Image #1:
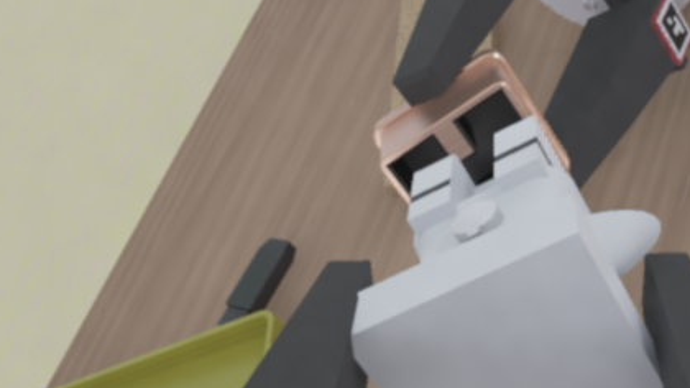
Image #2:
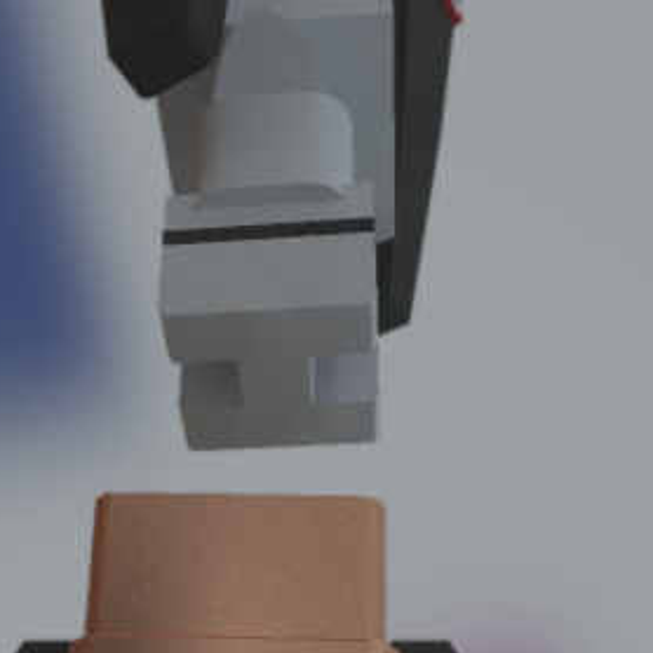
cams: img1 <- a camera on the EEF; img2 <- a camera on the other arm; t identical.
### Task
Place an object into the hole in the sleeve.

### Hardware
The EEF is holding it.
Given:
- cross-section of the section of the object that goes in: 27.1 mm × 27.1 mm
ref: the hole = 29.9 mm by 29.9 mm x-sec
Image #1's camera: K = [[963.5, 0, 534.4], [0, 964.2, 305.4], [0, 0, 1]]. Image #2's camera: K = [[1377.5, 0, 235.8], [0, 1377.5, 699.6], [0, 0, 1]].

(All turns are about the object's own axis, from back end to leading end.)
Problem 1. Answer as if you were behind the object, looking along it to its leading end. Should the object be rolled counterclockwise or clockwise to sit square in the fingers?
clockwise
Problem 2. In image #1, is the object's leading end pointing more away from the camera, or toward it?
away
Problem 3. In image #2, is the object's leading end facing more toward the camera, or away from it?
toward
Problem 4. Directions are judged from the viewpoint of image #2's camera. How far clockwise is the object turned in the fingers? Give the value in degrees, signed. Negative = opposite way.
26
